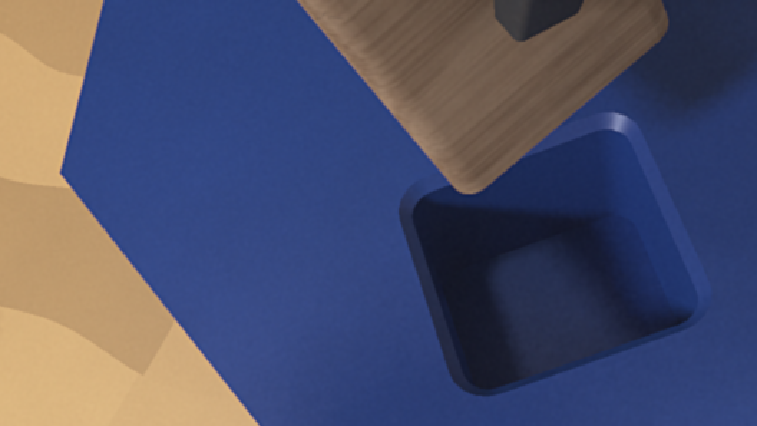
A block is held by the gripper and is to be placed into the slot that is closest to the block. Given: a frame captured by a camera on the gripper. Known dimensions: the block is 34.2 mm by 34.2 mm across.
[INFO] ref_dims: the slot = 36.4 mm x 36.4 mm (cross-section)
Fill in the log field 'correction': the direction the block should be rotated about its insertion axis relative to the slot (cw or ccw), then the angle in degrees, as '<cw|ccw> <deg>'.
cw 16
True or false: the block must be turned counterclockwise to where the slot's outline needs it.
False
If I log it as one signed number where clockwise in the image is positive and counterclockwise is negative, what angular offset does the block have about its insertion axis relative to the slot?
-16°
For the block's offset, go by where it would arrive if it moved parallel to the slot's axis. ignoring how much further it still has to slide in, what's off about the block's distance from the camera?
it's too far
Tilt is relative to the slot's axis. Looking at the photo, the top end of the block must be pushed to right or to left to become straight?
right
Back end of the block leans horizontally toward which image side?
Left
